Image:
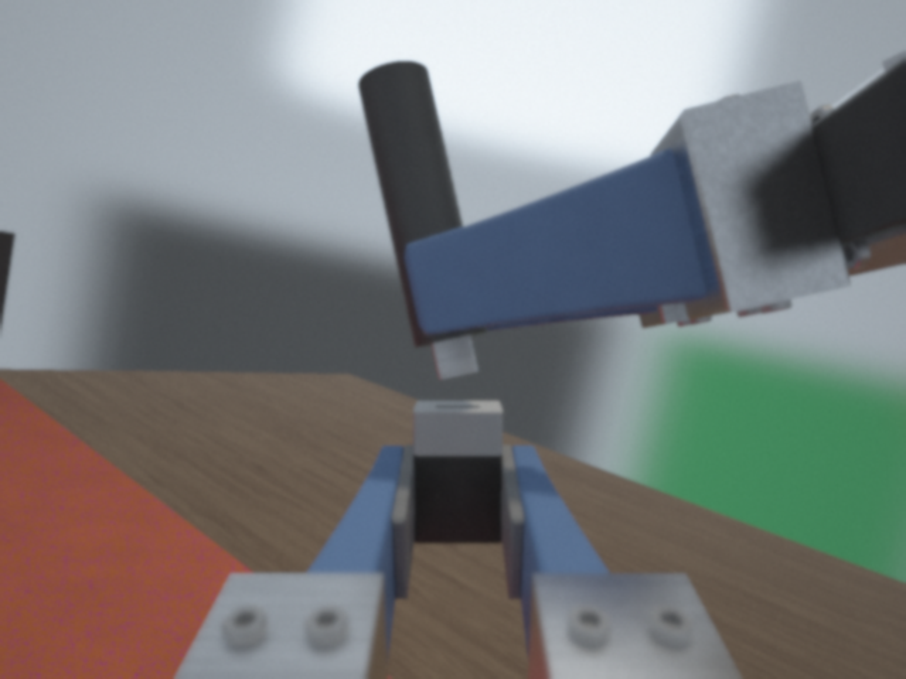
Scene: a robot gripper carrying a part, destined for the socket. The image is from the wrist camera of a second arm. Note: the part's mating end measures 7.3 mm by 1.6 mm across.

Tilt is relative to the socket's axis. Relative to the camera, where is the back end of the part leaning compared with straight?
Away from the camera

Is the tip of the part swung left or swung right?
It's swung right.

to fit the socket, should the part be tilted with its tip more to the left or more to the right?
left

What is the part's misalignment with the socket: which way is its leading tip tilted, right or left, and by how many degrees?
Right, 12 degrees
